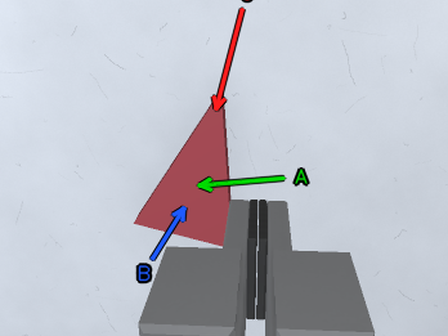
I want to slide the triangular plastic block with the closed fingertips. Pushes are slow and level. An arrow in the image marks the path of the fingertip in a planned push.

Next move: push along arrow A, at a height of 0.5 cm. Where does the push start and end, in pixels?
From (283, 178) to (200, 185)

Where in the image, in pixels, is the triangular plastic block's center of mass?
(196, 186)

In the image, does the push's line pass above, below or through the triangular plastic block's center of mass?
Through it

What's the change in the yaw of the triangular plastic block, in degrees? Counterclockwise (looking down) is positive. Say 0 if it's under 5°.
0
